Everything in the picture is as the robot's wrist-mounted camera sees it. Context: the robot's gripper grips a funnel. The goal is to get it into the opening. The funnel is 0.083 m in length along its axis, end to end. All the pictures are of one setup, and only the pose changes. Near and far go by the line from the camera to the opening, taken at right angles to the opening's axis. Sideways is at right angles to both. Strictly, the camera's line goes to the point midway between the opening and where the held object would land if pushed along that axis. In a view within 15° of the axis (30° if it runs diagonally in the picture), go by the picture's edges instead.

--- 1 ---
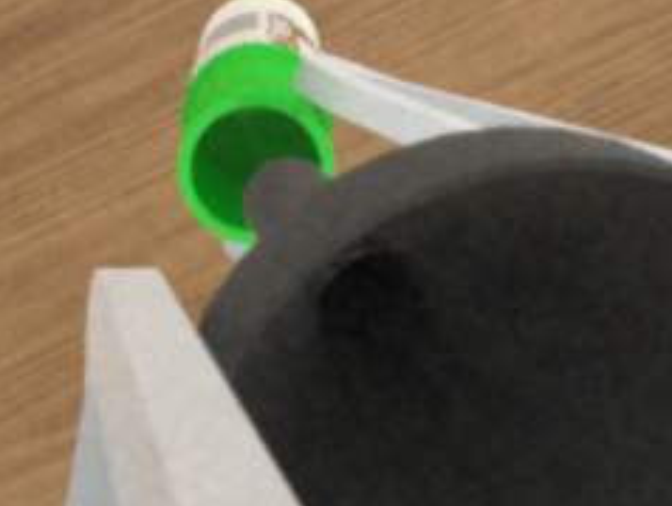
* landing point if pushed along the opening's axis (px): (285, 157)
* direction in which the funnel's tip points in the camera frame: [-0.03, -0.22, 0.97]

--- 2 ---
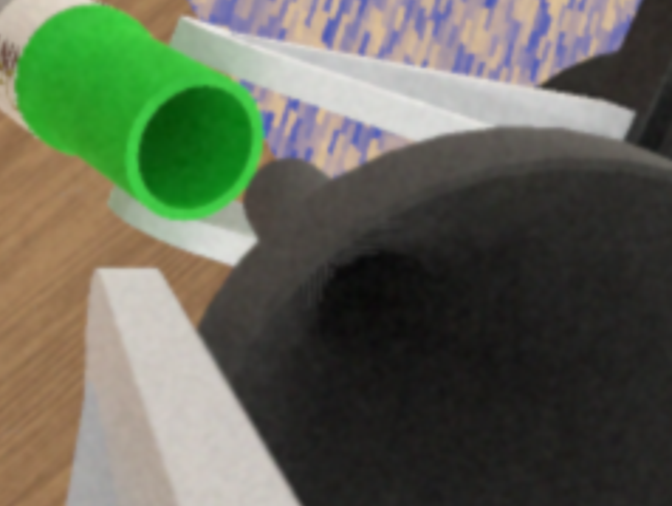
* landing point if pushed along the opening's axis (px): (186, 138)
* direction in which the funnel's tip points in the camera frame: [-0.03, -0.22, 0.97]

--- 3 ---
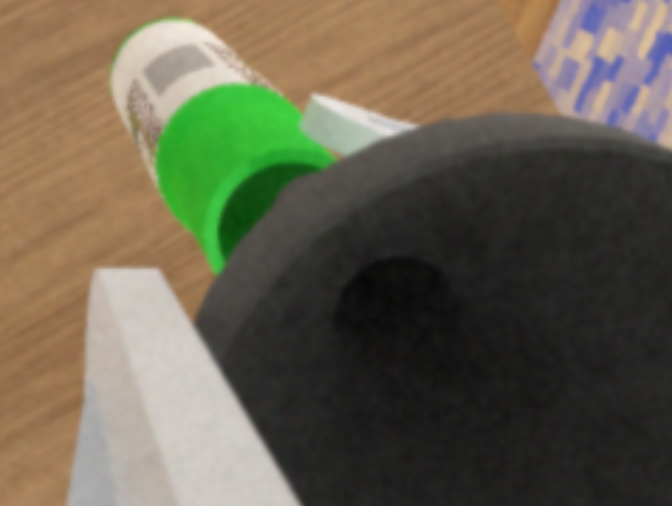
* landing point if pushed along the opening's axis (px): (304, 204)
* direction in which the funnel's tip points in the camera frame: [0.02, -0.18, 0.98]

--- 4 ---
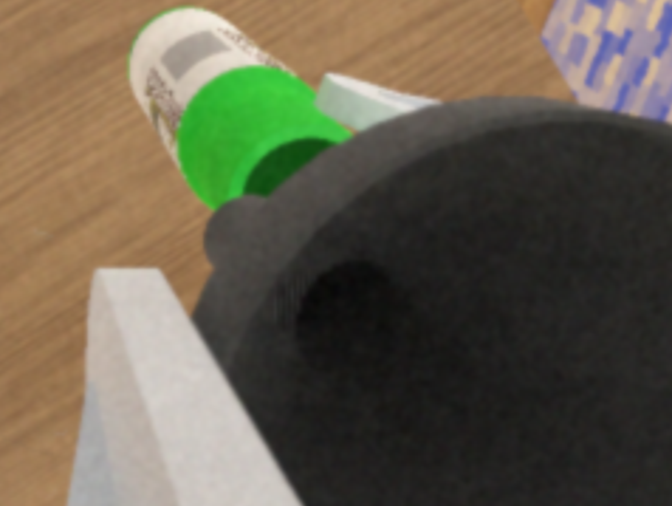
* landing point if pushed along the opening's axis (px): (225, 206)
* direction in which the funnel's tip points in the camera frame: [-0.09, -0.13, 0.99]

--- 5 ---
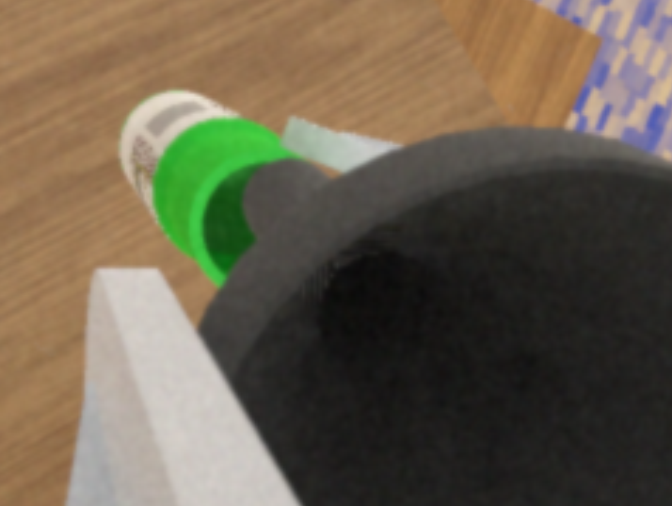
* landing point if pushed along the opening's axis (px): (254, 177)
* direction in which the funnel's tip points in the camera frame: [-0.03, -0.22, 0.97]
